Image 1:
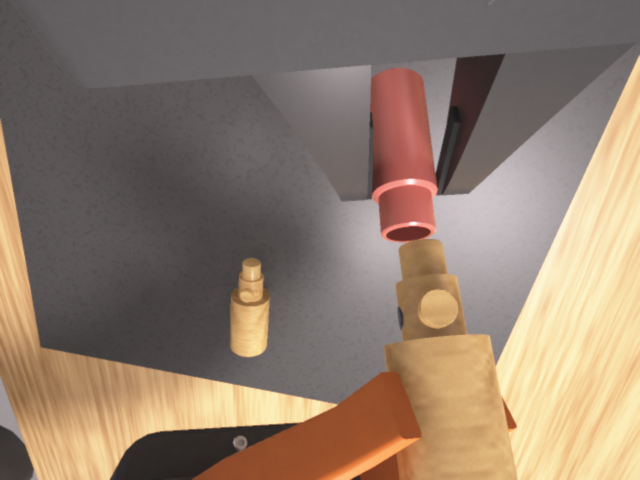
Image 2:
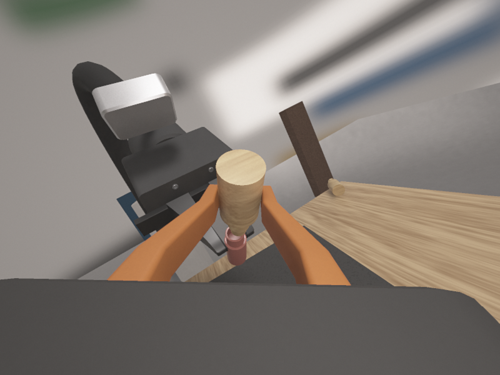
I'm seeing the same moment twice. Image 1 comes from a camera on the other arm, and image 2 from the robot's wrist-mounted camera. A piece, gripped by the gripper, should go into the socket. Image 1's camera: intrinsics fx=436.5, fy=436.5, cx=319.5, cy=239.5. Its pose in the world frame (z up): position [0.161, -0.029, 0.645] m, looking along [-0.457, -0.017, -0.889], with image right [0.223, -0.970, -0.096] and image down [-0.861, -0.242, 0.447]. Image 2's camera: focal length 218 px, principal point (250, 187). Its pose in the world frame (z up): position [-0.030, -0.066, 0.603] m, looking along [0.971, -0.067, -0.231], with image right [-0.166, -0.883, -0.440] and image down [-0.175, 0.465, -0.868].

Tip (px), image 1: (420, 245)
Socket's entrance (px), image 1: (408, 234)
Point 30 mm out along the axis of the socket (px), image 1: (420, 357)
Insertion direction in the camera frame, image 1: [-0.02, -0.94, 0.33]
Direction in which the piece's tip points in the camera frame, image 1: [-0.08, -0.94, 0.32]
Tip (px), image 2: (238, 229)
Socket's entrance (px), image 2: (234, 232)
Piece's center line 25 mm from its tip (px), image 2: (239, 209)
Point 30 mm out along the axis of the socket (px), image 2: (232, 209)
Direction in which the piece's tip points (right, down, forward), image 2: [-0.06, 0.63, 0.77]
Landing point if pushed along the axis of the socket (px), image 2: (238, 231)
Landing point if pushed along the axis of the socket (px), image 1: (418, 234)
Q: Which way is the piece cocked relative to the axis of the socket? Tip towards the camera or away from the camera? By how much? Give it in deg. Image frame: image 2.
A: 1 degree towards
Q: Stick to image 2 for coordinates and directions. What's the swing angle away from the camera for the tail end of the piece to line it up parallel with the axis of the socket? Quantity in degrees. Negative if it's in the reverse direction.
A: -1
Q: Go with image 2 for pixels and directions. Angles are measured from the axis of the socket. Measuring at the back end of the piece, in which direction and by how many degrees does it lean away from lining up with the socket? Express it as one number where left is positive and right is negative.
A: -3°
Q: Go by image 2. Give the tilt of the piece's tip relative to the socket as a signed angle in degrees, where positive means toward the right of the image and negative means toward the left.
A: -3°
